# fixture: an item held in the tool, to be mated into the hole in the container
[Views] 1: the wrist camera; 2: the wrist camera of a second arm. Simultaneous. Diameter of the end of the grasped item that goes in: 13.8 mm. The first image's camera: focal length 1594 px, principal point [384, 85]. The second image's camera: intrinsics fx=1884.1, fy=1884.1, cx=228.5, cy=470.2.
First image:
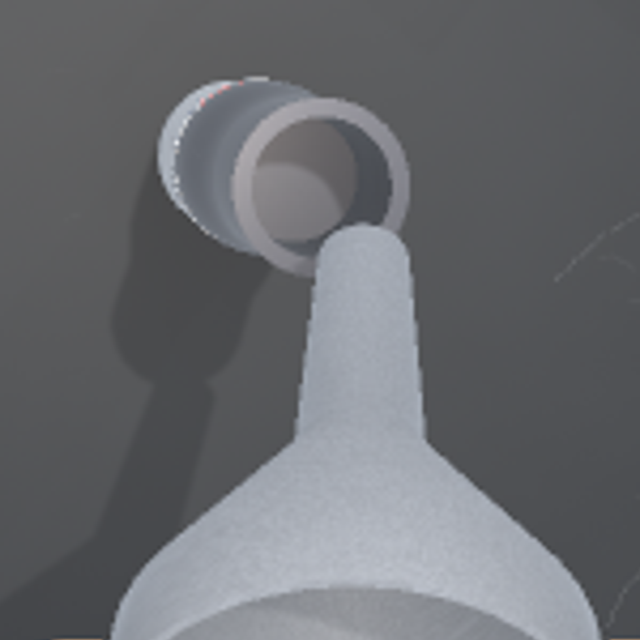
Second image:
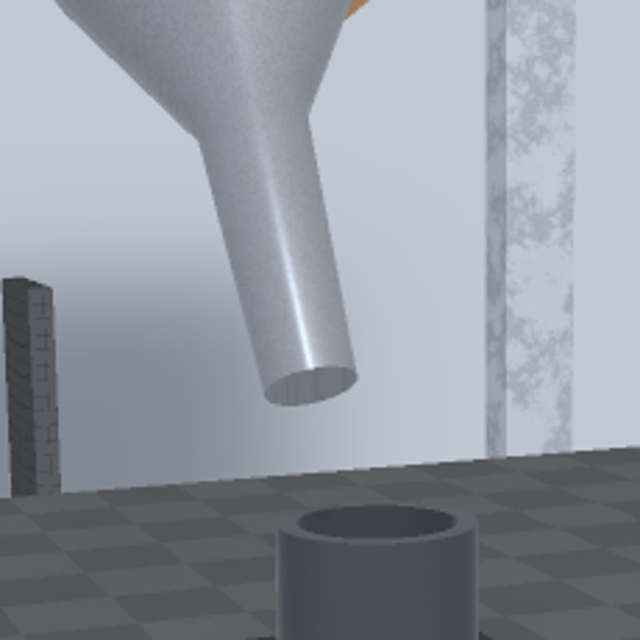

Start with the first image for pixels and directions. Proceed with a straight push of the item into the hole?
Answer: Not yet. Tilt the item's tail end 10.2° right and 29.3° up in the image, pivoting on its tip. Move the item 3 mm left and 8 mm up in the image. Then slide it straight in.
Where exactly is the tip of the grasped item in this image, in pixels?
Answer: [363, 262]
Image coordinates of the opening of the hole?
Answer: [322, 187]
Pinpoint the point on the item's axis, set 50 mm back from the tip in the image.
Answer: [357, 575]
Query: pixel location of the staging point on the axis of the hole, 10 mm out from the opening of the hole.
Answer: [335, 192]
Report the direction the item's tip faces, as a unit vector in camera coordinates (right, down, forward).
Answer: [0.00, -0.49, 0.87]
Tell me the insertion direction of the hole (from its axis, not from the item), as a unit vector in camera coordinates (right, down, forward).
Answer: [-0.20, 0.00, 0.98]
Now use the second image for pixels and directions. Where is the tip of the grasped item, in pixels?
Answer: [311, 386]
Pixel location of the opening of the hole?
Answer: [376, 521]
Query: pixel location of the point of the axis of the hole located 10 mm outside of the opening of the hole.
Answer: [375, 435]
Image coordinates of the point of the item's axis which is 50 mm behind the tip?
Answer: [229, 22]
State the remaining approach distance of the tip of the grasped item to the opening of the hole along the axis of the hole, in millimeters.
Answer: 15 mm
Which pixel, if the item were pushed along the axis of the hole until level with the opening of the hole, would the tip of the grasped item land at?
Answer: [313, 514]
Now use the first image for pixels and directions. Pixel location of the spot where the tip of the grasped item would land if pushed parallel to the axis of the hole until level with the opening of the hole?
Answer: [341, 250]
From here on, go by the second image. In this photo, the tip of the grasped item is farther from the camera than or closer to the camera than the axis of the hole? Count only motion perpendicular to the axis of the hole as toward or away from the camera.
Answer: farther
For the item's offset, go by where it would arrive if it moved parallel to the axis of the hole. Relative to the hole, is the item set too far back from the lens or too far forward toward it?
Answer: Too far back from the lens, 4 mm.
